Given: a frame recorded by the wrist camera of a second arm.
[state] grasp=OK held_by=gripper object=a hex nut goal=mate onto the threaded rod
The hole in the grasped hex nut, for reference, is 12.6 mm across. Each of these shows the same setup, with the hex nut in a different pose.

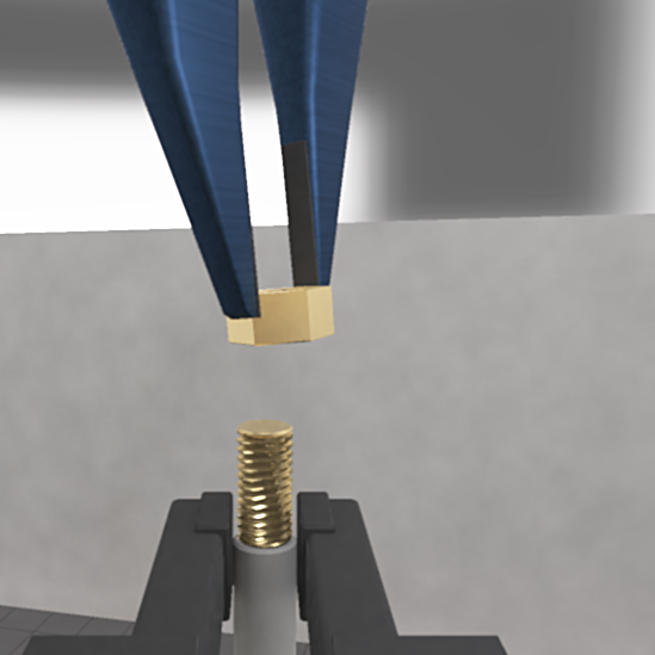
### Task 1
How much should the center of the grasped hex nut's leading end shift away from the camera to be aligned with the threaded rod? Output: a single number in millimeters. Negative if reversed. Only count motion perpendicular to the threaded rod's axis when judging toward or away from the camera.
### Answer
-4.8
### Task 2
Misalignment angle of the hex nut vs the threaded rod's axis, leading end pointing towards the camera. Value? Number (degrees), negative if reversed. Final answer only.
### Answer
+2
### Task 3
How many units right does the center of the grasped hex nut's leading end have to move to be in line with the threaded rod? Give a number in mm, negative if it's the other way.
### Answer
-3.5

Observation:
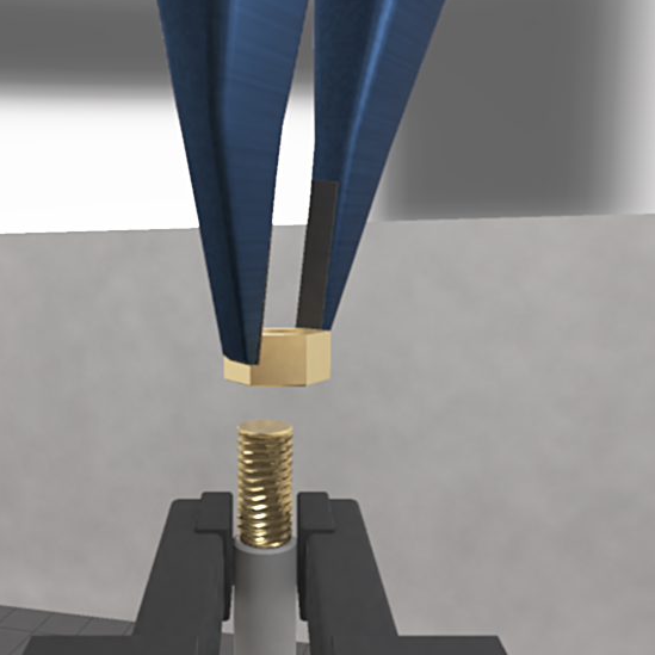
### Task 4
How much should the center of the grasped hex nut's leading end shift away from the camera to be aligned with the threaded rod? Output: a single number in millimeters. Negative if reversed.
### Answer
-3.7
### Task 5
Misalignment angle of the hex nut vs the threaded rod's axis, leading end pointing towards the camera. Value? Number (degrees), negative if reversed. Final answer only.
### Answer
+3
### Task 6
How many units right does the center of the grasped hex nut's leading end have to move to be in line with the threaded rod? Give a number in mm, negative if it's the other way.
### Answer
-2.6

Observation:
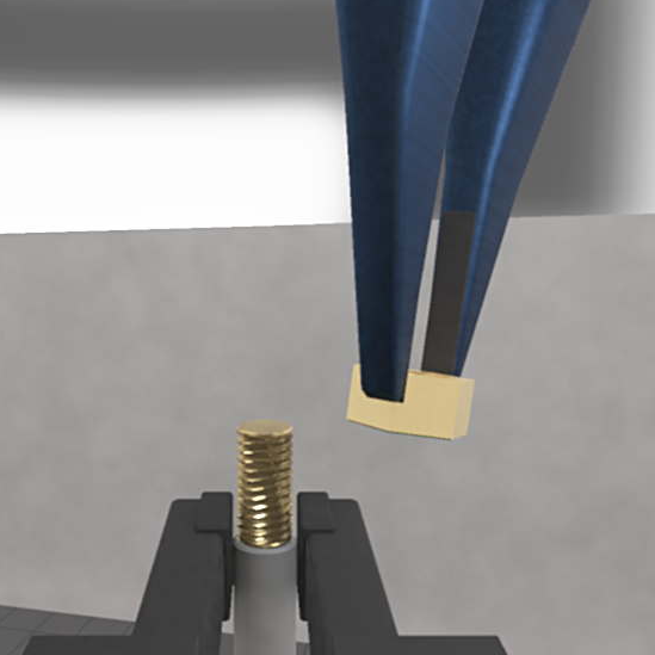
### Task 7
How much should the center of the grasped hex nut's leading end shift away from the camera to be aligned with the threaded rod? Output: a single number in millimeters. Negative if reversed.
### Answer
+15.5
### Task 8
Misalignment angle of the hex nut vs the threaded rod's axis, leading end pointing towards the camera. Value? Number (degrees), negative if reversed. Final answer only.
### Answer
+7
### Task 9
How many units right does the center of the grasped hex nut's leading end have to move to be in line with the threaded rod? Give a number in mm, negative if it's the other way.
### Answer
-27.3

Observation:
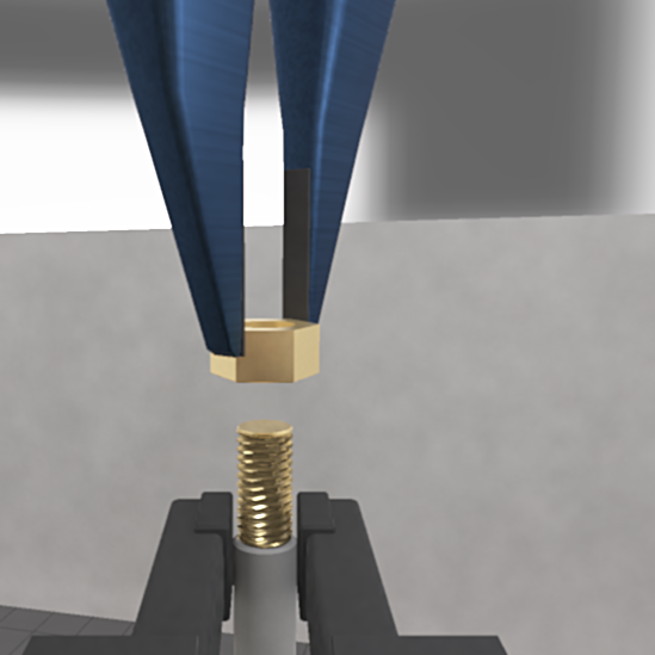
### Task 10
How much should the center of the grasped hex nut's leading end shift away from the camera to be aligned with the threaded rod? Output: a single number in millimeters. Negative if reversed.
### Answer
0.0
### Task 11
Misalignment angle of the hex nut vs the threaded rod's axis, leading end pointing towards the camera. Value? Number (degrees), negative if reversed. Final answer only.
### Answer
0
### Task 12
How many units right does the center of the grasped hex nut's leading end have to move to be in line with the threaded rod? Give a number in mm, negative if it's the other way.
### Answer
0.0

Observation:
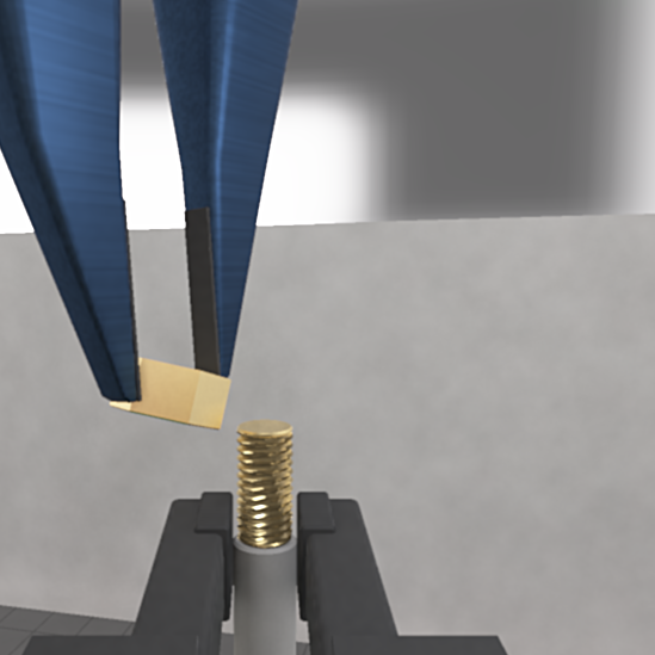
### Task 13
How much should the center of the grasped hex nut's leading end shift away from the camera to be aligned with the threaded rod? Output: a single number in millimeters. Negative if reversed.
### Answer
+5.9
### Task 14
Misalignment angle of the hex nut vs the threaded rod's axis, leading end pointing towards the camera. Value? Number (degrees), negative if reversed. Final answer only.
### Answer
+13
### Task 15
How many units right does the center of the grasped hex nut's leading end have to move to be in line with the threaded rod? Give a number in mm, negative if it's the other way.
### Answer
+20.1

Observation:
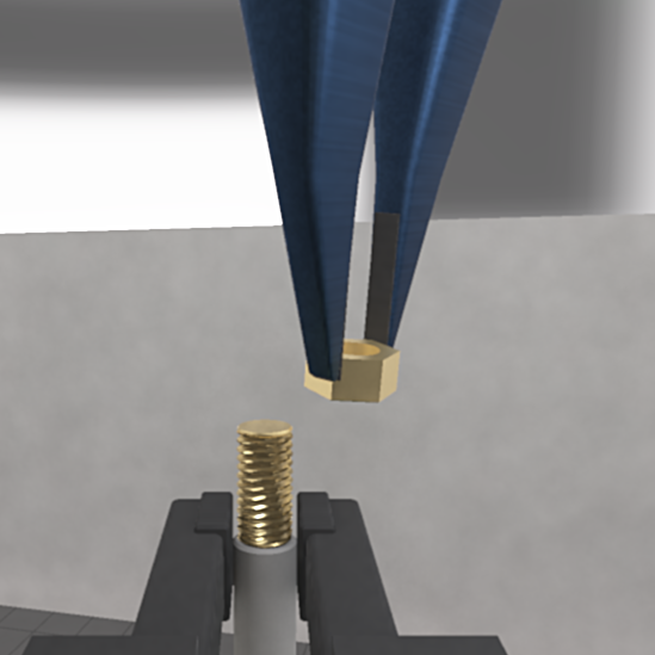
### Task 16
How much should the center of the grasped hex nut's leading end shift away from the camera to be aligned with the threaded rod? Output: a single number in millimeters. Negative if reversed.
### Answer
-26.2
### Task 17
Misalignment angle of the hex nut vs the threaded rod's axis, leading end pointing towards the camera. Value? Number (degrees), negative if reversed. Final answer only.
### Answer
-6
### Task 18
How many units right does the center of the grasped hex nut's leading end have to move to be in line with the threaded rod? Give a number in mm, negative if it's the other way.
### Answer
-18.9

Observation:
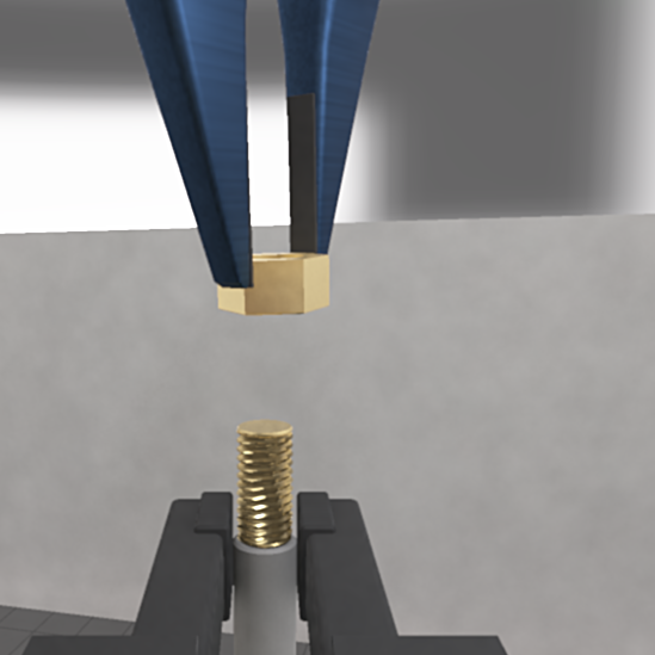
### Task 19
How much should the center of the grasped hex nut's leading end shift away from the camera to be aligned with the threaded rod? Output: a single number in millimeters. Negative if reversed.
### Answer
+1.4
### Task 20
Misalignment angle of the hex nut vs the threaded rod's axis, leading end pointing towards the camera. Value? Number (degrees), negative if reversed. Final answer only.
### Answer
-3
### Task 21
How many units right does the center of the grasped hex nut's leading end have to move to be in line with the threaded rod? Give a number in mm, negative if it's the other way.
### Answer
-1.8
